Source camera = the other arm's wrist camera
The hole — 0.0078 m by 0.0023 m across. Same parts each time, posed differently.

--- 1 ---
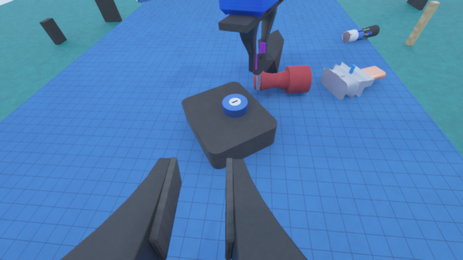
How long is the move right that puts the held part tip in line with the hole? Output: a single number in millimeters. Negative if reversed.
-28
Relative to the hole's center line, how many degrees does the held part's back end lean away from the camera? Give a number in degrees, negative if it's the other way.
3

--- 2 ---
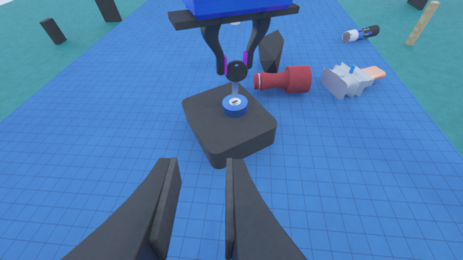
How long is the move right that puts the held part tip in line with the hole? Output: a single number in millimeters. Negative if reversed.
-1
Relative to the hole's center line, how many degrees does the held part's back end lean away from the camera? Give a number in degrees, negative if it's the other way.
0

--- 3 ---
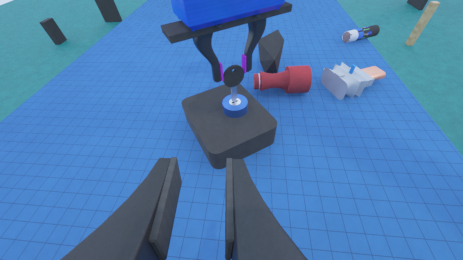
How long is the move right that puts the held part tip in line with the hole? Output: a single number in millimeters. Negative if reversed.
0
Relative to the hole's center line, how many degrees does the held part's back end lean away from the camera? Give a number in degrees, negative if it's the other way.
0

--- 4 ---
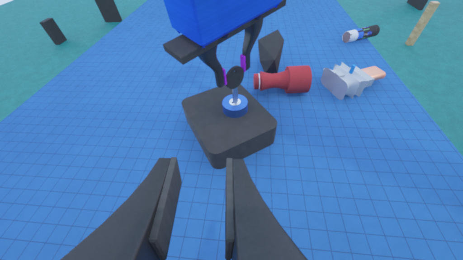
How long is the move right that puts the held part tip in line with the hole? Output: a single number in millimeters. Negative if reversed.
-1
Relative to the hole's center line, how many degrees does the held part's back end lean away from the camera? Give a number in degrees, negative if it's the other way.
0

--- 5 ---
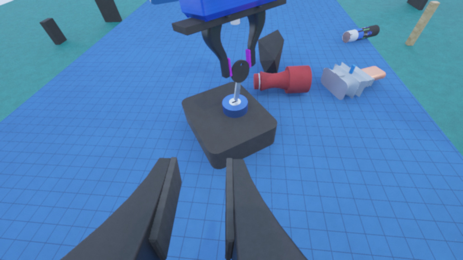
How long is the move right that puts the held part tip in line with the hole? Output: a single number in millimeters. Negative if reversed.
-2
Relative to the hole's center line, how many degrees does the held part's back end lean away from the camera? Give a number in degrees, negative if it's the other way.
17

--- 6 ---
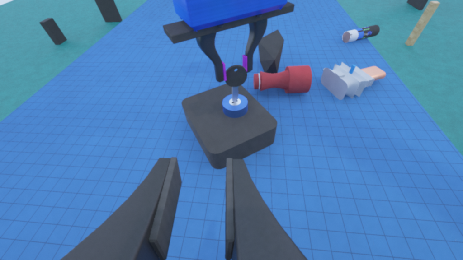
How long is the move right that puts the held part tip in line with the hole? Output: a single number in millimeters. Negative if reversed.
-1
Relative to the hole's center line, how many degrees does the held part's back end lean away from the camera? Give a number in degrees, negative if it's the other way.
1
